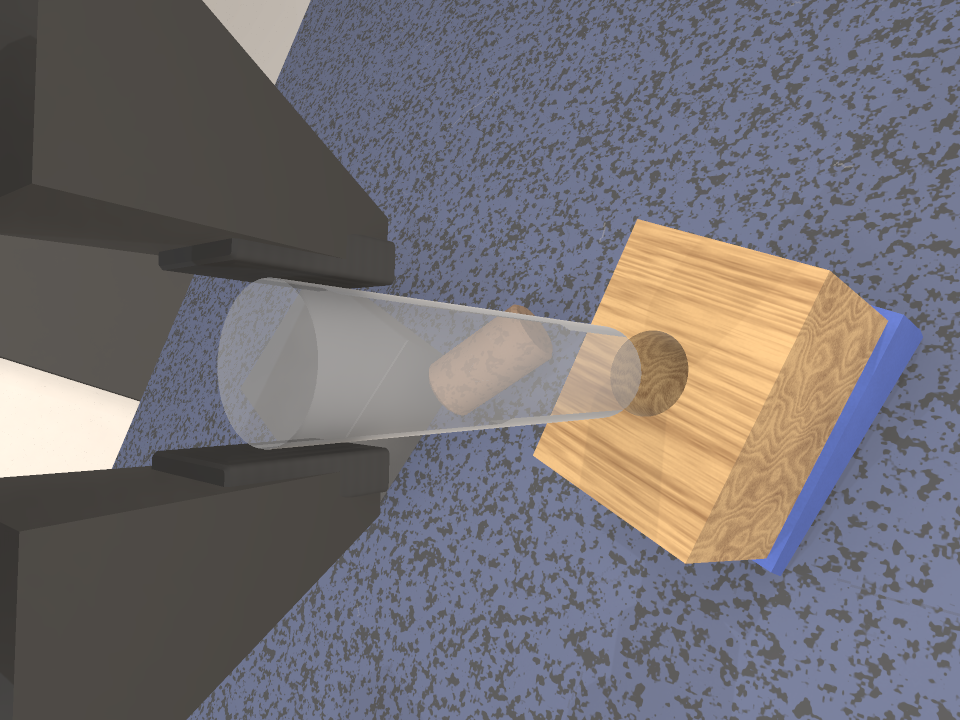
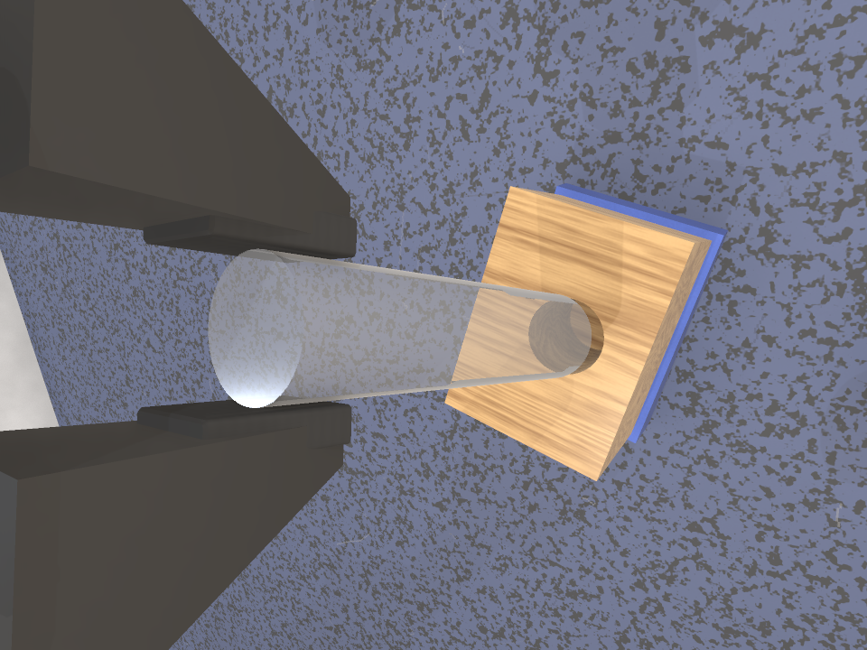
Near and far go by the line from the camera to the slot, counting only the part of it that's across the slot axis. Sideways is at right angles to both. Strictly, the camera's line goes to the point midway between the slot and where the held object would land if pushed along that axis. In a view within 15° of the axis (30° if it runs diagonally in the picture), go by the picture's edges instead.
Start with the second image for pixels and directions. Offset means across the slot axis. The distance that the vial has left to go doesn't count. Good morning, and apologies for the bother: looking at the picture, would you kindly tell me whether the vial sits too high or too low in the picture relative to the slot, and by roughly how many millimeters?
Too high, by 1.7 mm

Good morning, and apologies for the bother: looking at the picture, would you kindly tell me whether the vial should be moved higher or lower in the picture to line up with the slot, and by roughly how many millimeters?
Lower, by 1.7 mm

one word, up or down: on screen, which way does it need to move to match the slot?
down

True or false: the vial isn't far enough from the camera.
True

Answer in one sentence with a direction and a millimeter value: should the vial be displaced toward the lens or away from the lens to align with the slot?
It should be displaced 3.7 mm away from the lens.

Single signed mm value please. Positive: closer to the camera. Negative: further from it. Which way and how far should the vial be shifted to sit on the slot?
-3.7

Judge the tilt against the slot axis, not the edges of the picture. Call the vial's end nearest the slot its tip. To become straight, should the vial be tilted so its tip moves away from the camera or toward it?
It should be tilted so its tip moves away from the camera.

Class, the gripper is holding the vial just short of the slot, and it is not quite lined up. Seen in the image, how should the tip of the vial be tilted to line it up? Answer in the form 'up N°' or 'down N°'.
up 12°

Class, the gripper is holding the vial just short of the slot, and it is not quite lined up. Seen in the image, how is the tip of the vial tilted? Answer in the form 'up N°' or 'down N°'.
down 12°

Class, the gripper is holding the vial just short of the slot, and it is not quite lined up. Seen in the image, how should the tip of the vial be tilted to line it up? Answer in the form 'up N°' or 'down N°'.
up 12°
